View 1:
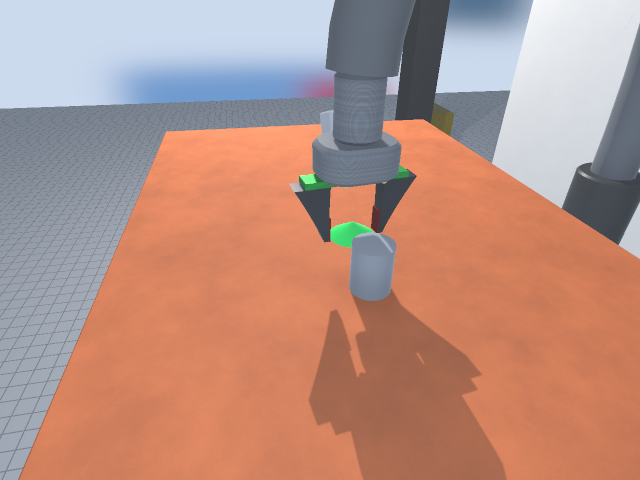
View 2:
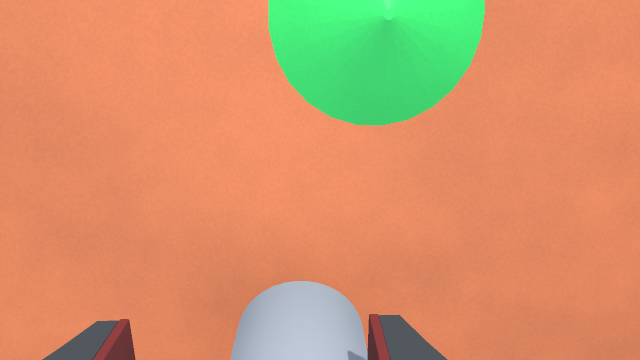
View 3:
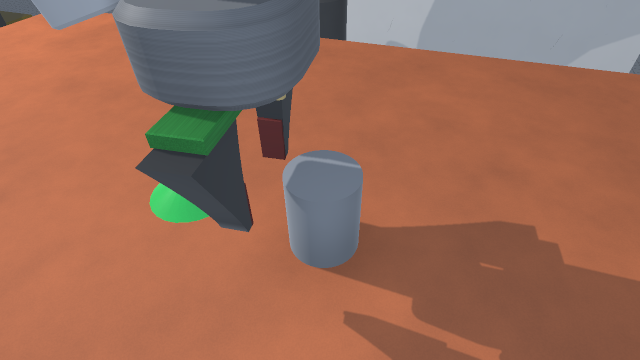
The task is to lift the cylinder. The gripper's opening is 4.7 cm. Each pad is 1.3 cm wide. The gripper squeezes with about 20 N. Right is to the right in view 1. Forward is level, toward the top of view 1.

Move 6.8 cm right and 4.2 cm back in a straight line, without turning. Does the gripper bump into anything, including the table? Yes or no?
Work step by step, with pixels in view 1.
Path of the gripper's tip: [351, 234] to [432, 260]
Height above the table: 4.3 cm to 4.3 cm
After 2.2 cm, a finger hits the cylinder at [351, 242].
Answer: Yes
